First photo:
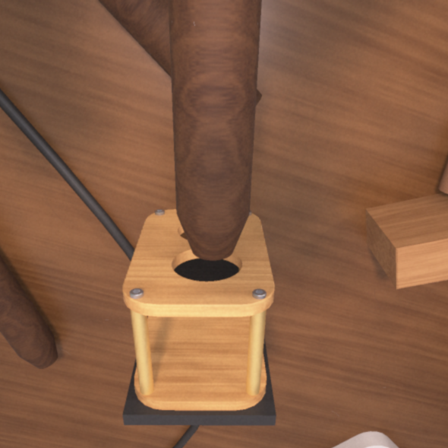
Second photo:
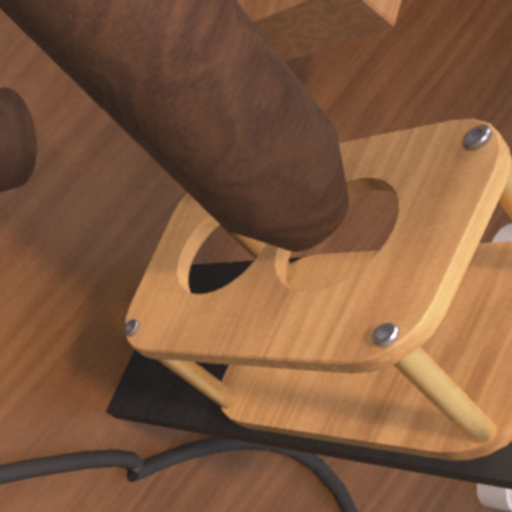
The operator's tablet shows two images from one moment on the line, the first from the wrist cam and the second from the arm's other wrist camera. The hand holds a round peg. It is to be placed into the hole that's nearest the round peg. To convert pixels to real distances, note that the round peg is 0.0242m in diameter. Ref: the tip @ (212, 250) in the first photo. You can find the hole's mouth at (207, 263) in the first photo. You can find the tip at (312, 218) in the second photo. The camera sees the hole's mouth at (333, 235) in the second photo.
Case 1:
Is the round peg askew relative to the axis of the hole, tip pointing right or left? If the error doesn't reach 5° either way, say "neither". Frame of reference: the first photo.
neither
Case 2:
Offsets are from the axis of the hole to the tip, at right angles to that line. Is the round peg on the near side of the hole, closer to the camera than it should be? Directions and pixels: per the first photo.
No
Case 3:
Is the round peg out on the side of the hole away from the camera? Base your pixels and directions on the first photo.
Yes
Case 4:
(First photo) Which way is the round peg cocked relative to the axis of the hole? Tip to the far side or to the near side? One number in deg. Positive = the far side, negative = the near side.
1
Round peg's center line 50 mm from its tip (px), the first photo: (214, 95)
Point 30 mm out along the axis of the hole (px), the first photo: (206, 177)
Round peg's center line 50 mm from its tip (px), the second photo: (154, 43)
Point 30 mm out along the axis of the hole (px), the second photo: (244, 140)
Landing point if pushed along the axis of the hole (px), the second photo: (321, 227)
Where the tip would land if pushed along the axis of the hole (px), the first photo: (212, 258)
